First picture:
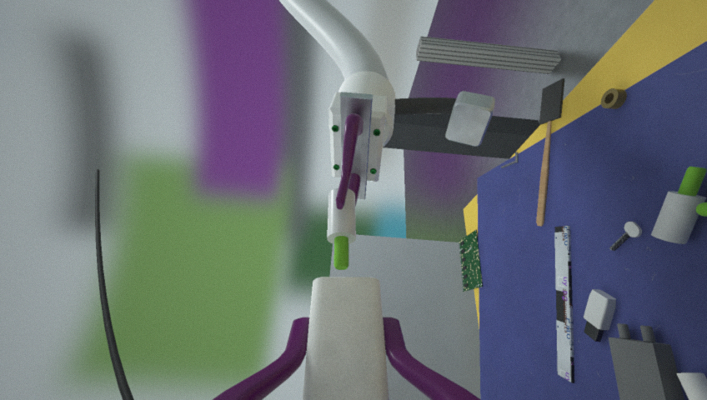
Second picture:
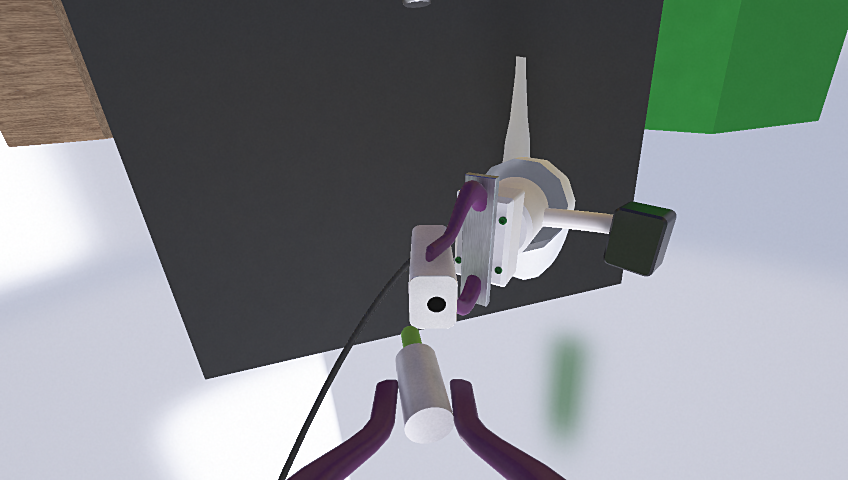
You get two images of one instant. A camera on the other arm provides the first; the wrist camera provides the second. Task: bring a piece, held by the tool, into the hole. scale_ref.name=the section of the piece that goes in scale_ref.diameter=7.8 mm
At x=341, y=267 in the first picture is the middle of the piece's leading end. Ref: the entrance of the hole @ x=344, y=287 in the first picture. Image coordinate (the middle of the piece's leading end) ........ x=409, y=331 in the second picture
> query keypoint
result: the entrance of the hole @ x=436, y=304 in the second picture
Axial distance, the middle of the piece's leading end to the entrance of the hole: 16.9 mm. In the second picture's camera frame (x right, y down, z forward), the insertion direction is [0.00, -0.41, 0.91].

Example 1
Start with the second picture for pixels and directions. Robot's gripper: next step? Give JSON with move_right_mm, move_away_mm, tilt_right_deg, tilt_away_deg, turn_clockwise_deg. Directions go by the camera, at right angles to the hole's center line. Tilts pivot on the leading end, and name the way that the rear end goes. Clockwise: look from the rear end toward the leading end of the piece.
{"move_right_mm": 12.0, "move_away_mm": -2.0, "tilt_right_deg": -10, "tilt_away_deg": 0, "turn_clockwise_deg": 0}
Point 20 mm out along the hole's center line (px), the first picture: x=345, y=249
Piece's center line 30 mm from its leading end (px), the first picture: x=341, y=217
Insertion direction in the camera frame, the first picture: [0.01, 0.73, -0.69]
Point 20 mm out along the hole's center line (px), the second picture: x=438, y=332
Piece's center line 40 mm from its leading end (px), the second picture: x=426, y=411
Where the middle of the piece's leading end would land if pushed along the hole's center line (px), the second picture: x=410, y=308
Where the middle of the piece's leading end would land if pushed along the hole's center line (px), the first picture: x=340, y=299
